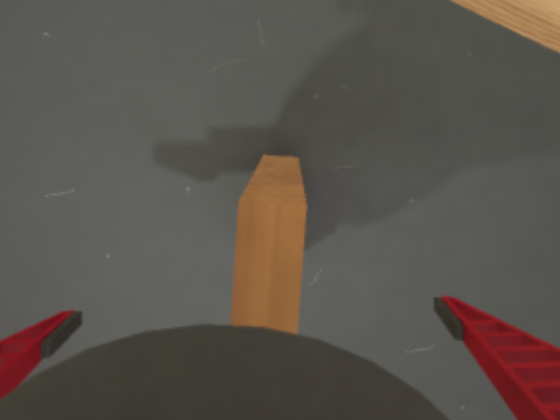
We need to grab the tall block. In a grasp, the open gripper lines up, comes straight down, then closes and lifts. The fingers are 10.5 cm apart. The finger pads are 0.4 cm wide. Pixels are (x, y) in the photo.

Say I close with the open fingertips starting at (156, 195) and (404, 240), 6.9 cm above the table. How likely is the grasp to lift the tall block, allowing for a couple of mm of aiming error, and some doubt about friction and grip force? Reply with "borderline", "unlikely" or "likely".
likely
